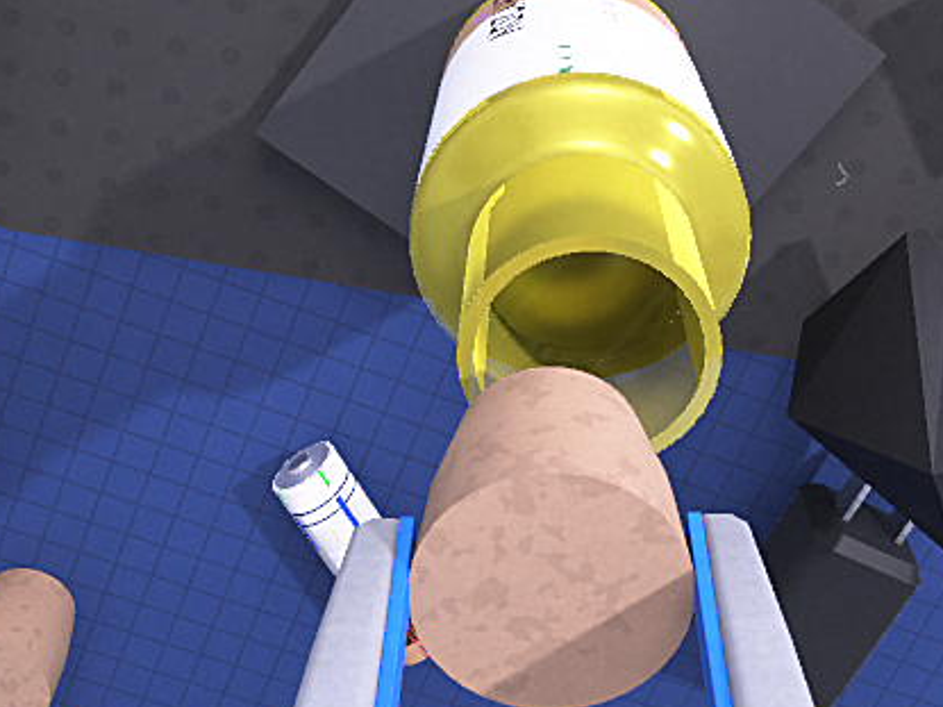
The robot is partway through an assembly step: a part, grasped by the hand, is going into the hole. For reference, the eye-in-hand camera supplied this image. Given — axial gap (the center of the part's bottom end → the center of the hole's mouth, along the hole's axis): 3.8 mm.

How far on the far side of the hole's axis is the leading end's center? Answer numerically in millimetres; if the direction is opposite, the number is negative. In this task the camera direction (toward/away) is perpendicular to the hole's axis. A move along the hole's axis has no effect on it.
9.5
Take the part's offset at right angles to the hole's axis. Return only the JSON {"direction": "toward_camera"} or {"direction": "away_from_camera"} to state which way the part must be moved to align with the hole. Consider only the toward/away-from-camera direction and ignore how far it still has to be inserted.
{"direction": "toward_camera"}
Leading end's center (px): (549, 449)
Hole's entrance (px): (589, 356)
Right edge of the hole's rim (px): (705, 350)
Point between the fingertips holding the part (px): (550, 529)
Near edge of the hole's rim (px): (585, 251)
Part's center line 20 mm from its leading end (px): (551, 573)
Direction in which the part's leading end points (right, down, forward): [-0.01, -0.29, 0.96]
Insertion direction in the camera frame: [-0.01, -0.29, 0.96]
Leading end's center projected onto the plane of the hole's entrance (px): (549, 429)
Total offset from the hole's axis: 10.7 mm
